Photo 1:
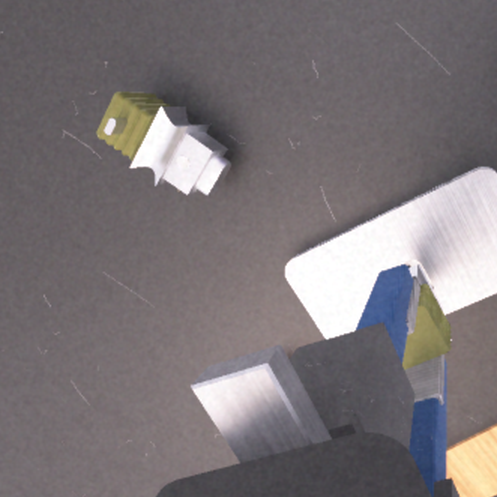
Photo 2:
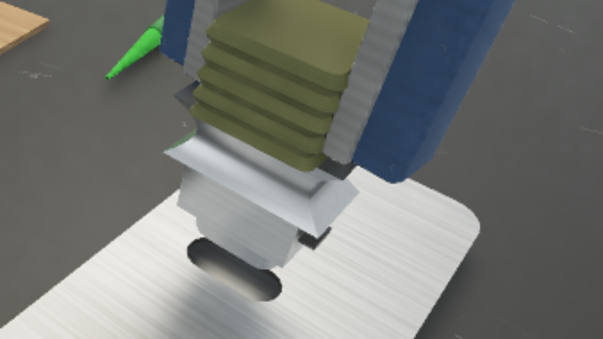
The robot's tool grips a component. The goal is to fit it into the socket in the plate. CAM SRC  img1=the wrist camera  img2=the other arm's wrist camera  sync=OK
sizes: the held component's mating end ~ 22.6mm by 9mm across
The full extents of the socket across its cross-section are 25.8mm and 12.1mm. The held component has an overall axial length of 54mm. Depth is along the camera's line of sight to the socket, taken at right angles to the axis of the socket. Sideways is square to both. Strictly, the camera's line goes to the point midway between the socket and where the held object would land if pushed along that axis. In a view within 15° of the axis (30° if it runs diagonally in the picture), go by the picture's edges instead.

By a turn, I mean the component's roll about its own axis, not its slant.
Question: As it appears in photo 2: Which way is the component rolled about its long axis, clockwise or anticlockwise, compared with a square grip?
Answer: anticlockwise
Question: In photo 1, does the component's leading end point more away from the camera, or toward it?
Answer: away
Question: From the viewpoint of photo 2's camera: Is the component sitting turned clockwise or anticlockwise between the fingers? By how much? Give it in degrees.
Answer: anticlockwise, 7°
